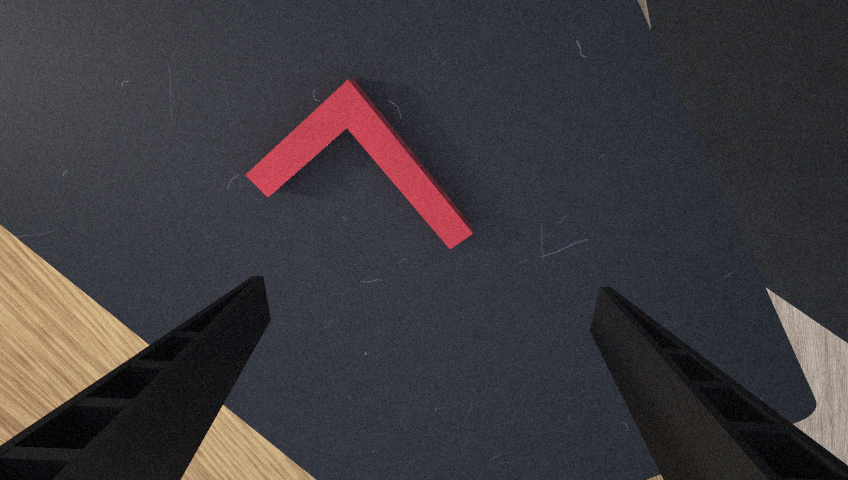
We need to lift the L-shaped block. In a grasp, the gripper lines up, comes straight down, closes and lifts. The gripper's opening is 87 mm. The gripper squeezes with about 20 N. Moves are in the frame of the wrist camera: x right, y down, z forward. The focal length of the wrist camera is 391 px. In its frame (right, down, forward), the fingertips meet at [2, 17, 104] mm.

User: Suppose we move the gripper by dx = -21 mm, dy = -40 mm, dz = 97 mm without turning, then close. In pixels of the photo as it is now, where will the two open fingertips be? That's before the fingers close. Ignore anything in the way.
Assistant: [302, 192] and [471, 196]

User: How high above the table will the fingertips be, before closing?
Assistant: 9 mm

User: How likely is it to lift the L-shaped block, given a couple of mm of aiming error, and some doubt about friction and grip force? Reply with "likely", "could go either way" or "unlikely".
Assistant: could go either way

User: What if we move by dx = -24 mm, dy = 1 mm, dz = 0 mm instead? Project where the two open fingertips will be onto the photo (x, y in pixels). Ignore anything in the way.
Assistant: [175, 302] and [501, 313]

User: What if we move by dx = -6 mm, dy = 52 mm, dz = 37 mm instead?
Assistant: [292, 426] and [533, 436]
